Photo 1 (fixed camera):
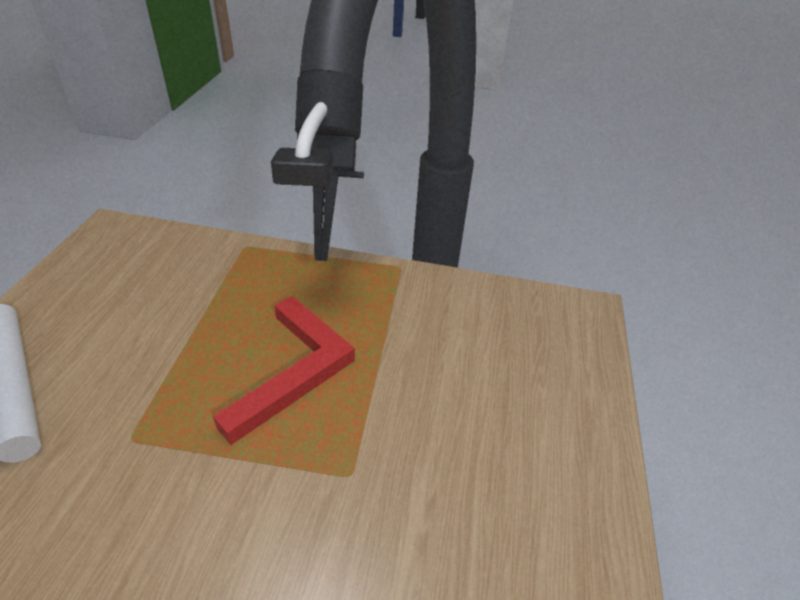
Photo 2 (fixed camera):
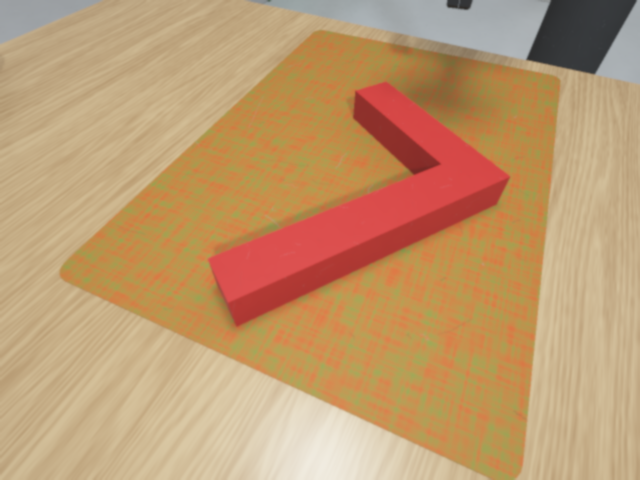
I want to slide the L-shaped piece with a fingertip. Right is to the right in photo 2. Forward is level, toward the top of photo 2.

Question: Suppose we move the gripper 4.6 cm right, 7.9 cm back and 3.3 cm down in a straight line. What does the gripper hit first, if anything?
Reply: Nothing
